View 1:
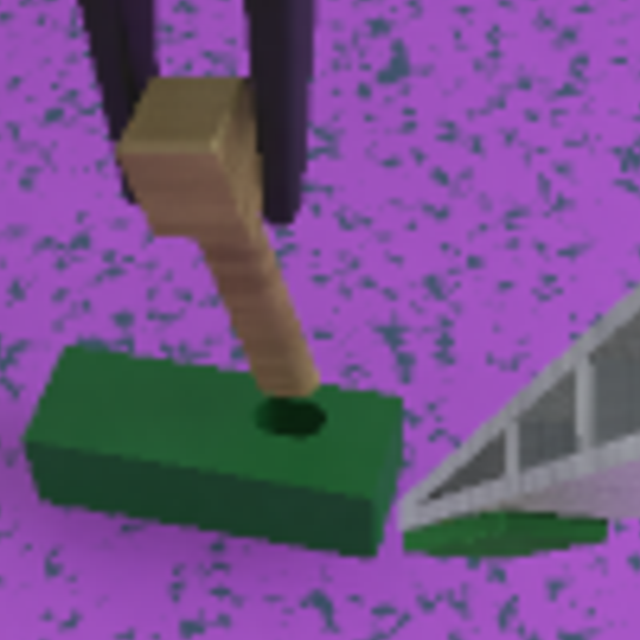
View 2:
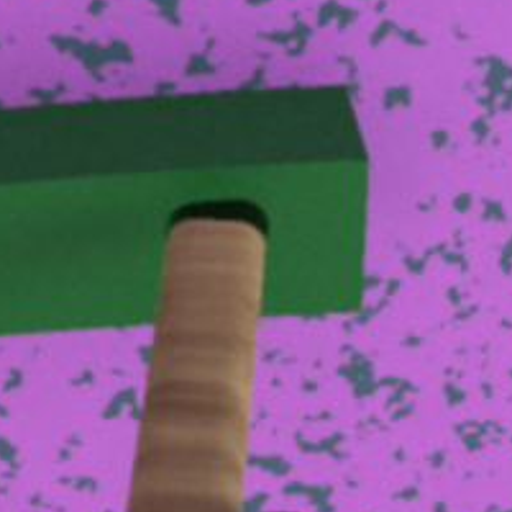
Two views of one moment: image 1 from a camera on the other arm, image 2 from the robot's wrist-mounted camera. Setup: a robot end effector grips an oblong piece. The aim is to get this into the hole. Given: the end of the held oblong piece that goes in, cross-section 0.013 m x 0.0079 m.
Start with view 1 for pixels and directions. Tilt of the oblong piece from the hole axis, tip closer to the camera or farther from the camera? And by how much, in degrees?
2 deg farther

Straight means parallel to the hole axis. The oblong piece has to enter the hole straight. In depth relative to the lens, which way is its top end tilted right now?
Toward the lens

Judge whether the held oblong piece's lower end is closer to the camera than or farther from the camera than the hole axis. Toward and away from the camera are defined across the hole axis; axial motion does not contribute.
farther

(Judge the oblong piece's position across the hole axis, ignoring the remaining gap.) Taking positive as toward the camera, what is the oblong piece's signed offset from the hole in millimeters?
-3 mm

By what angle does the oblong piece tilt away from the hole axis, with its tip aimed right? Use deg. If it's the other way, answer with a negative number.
10

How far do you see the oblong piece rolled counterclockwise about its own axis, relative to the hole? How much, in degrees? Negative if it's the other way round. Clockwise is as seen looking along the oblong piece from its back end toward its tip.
-2

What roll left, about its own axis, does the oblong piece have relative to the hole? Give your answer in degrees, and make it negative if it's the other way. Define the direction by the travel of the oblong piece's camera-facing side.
2
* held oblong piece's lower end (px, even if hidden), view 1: (289, 382)
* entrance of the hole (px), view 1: (289, 416)
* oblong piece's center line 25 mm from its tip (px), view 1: (257, 302)
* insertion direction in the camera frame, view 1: [0.06, 0.48, 0.88]
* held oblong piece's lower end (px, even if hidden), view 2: (216, 239)
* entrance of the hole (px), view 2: (216, 229)
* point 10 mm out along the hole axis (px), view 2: (222, 272)
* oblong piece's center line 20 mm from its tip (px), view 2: (203, 347)
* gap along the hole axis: 7 mm
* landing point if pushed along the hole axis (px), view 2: (212, 210)
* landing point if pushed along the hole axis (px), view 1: (291, 404)

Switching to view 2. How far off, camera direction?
3 mm too close to the camera.

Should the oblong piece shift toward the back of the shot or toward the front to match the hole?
Toward the back

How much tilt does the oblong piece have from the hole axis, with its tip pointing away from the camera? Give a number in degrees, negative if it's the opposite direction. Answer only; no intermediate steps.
-5

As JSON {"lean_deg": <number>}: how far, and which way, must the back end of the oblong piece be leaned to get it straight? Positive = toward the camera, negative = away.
{"lean_deg": 5}
